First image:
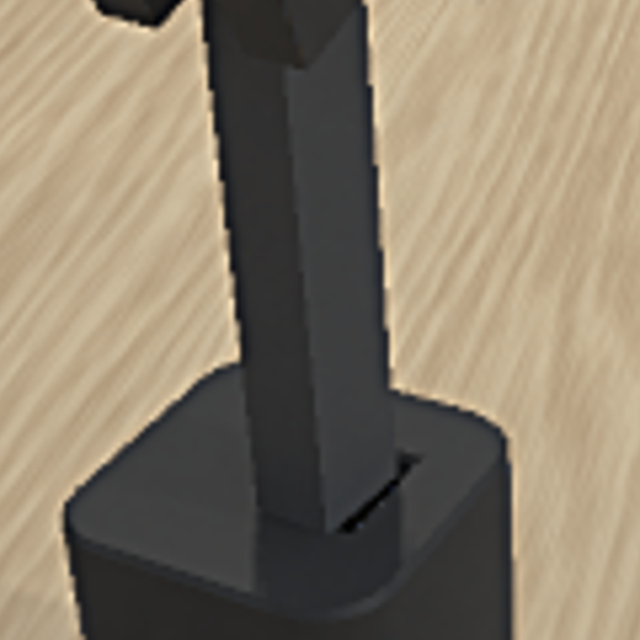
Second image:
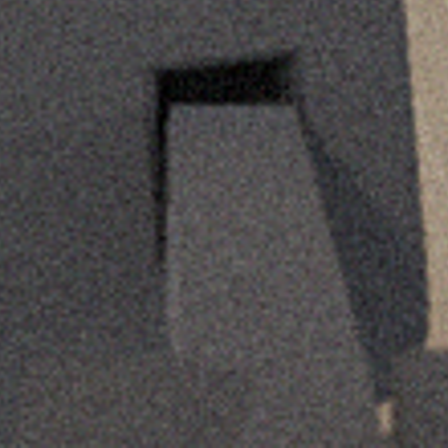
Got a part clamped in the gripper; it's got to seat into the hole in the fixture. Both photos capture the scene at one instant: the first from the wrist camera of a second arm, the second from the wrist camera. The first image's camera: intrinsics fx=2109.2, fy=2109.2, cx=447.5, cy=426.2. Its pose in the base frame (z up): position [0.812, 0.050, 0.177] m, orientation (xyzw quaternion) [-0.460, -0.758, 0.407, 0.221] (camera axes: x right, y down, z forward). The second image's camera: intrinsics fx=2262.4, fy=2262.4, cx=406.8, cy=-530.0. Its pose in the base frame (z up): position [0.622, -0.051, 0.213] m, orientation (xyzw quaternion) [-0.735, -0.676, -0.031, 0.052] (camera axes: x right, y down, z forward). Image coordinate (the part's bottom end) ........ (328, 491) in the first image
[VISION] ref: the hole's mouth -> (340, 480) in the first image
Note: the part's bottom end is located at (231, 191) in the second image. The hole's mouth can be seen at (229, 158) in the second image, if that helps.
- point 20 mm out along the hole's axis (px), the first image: (326, 316)
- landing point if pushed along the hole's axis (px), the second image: (230, 190)
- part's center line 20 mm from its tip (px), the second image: (243, 280)
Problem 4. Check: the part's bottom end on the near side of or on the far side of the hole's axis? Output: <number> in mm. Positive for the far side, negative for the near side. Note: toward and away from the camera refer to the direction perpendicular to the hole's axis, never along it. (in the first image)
-1.9
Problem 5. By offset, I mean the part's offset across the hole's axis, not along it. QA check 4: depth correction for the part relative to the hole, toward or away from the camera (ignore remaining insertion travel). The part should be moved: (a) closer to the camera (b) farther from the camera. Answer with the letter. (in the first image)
b
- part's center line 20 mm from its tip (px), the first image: (313, 326)
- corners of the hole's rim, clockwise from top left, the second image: (151, 74), (291, 58), (307, 242), (166, 259)
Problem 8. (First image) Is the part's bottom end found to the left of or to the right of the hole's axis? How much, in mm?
1.4 mm left
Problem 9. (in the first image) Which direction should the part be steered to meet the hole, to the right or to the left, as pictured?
It should be steered to the right.
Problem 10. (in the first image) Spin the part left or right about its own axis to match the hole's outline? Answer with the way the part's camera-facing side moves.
right
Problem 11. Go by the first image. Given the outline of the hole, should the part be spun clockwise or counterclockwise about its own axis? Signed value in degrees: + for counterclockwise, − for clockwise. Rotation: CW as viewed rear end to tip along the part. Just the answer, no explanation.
6
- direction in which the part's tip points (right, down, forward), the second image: [-0.12, 0.03, 0.99]
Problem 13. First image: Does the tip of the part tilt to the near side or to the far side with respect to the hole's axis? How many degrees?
0°
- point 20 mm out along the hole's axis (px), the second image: (241, 243)
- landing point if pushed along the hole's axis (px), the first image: (328, 492)
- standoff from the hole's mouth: 0.1 mm
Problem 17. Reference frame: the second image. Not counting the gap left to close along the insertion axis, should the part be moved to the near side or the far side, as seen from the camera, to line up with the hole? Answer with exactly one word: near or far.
near
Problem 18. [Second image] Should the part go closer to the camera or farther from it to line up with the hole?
Closer
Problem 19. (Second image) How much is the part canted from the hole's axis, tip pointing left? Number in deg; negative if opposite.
0
